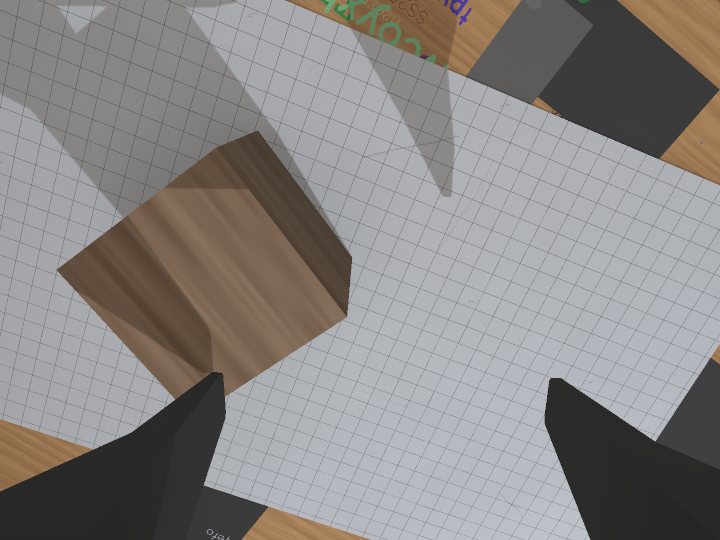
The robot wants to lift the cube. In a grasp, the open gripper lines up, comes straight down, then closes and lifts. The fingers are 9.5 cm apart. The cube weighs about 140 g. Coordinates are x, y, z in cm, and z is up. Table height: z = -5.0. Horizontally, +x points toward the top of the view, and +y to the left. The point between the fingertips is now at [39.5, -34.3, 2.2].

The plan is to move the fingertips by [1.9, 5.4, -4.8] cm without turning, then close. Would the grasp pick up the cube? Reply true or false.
true

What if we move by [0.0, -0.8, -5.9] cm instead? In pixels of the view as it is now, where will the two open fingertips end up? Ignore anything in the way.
[280, 315] and [520, 319]

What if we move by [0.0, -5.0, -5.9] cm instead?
[385, 316] and [627, 320]
